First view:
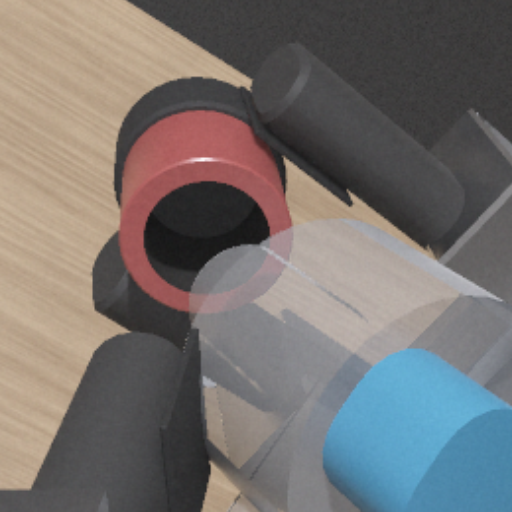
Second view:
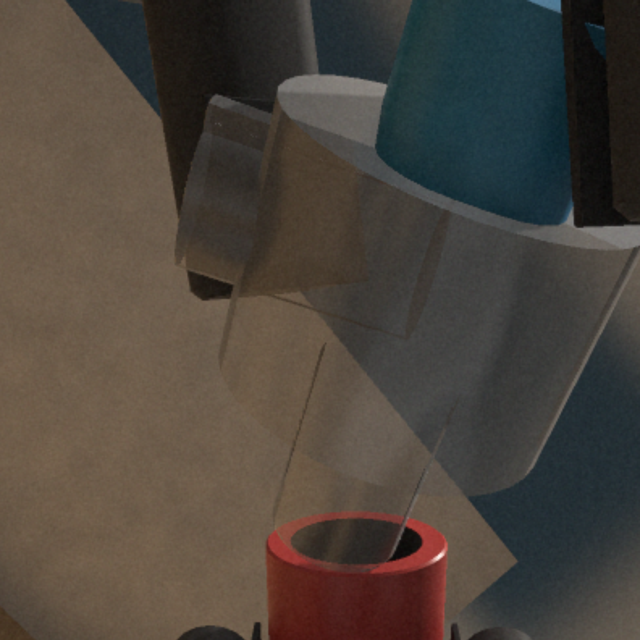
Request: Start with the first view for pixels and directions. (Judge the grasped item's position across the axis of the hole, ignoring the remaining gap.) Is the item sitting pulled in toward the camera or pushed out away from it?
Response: Pushed out away from the camera, 8.4 mm.
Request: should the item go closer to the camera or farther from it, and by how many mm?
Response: closer to the camera, 8.4 mm
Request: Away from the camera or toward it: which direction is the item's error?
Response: Away from the camera.
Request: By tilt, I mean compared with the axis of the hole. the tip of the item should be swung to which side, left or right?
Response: right
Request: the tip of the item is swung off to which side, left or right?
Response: left
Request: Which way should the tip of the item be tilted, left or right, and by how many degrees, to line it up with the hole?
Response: Right, 24 degrees
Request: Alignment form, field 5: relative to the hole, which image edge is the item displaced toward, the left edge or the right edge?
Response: Right edge
